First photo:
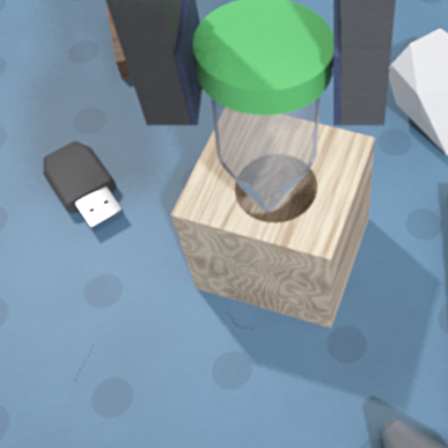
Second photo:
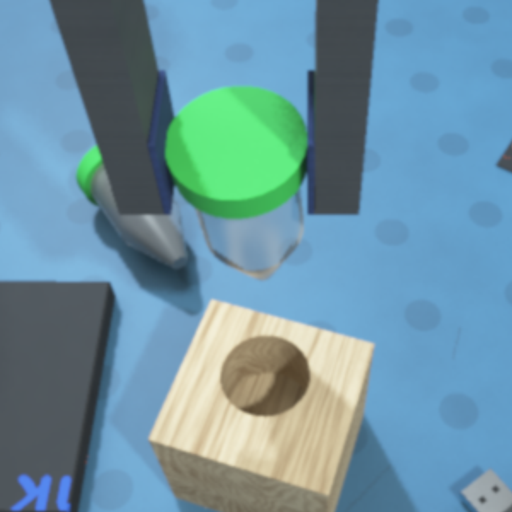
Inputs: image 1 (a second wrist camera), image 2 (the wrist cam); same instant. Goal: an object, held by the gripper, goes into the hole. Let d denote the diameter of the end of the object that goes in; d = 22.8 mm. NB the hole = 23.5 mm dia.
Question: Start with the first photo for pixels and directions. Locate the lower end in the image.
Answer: (268, 202)
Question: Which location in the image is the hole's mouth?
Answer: (276, 187)
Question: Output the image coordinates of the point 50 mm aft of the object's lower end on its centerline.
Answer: (264, 45)
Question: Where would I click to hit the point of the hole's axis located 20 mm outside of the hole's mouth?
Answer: (271, 144)
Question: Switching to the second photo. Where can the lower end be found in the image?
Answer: (262, 270)
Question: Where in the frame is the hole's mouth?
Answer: (265, 374)
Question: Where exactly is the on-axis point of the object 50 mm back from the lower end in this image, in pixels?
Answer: (236, 143)
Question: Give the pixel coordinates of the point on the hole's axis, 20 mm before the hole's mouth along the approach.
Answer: (261, 336)
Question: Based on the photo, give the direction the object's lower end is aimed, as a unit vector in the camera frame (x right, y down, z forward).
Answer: [0.05, 0.46, 0.88]
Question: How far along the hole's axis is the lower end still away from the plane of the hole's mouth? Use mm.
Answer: 20.9 mm
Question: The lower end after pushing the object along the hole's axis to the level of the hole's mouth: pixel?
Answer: (266, 313)
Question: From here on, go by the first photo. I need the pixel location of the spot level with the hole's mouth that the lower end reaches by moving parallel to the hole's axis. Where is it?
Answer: (274, 244)
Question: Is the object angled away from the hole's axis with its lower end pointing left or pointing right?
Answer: left
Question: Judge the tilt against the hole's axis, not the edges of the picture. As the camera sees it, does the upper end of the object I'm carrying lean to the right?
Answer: Yes
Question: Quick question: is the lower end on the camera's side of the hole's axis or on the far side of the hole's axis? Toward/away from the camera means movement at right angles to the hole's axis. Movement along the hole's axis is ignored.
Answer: camera's side
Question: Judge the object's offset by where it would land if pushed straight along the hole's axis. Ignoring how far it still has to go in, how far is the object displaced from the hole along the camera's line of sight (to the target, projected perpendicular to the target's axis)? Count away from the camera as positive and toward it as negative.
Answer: -18.2 mm
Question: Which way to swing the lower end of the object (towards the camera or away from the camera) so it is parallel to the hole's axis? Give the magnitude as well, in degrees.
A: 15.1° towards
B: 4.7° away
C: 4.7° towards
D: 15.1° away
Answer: B
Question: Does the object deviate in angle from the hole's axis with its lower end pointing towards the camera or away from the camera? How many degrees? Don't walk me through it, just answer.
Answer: towards, 4.7°
